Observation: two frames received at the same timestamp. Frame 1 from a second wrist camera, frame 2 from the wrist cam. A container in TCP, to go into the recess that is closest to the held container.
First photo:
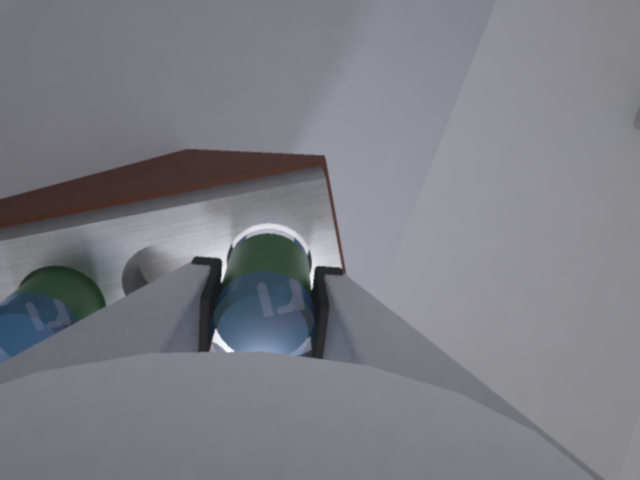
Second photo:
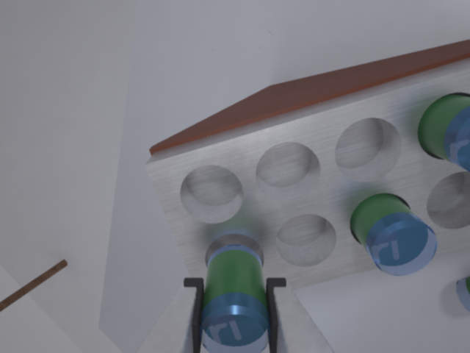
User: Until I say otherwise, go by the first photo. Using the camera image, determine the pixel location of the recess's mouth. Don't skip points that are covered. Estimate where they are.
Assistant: (269,264)

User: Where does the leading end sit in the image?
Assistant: (269,263)

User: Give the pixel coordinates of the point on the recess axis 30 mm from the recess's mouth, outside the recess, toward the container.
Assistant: (266,306)

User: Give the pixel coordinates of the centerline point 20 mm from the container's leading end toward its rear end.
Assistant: (266,290)

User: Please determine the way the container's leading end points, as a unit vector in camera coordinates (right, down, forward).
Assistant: [-0.07, -0.34, 0.94]

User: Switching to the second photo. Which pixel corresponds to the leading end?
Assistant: (234,265)

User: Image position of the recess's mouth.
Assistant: (234,259)

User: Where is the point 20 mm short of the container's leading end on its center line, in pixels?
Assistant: (234,293)

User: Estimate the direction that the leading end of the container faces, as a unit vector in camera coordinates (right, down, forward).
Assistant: [0.00, -0.34, 0.94]

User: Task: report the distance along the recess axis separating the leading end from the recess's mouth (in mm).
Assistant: 3

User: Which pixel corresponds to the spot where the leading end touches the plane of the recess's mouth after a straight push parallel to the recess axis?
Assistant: (234,262)

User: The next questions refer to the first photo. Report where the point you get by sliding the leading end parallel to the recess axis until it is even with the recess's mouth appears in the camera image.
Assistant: (269,260)

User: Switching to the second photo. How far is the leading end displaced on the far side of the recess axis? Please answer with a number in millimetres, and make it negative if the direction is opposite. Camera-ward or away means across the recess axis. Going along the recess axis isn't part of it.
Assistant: 1

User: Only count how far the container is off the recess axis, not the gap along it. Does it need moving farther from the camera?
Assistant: No.

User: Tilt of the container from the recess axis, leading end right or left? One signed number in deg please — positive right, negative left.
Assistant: 0

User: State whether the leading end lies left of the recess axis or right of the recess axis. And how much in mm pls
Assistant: 0 mm
